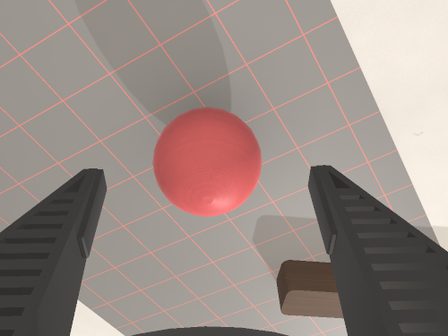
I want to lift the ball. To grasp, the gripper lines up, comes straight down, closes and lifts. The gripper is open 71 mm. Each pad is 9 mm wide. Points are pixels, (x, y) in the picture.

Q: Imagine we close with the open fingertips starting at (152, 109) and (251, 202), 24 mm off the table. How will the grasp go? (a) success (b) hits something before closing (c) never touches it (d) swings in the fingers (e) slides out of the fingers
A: a
